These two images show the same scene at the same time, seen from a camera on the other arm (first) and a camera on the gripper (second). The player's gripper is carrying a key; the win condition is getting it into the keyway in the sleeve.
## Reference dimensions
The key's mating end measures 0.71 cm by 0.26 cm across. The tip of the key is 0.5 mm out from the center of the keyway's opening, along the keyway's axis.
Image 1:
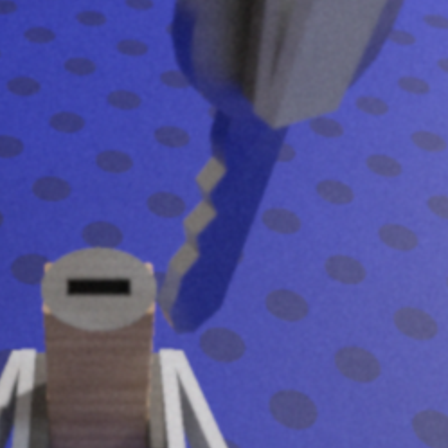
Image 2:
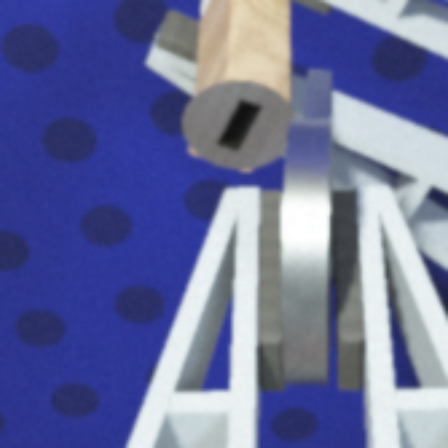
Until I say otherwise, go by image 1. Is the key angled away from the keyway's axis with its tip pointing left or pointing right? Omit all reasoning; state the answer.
Left
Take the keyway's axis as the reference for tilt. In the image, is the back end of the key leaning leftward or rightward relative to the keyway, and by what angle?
Rightward, 12°
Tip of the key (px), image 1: (179, 325)
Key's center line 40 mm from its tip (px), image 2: (308, 266)
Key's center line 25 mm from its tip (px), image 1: (251, 121)
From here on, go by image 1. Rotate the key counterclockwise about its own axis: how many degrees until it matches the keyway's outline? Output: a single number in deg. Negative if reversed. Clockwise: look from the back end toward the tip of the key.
-25
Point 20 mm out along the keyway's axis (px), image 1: (99, 145)
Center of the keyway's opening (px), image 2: (239, 125)
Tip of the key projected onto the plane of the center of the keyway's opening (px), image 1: (179, 328)
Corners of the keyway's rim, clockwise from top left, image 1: (66, 278), (130, 278), (131, 296), (66, 296)
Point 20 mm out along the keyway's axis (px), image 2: (234, 247)
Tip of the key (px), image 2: (320, 90)
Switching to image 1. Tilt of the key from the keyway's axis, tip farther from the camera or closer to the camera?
Closer
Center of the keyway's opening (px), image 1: (98, 287)
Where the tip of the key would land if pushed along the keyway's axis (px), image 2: (320, 87)
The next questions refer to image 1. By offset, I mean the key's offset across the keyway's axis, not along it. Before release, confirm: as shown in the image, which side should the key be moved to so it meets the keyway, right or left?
Left
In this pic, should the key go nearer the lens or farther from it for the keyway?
Farther
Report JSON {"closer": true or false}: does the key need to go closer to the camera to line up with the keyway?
{"closer": false}
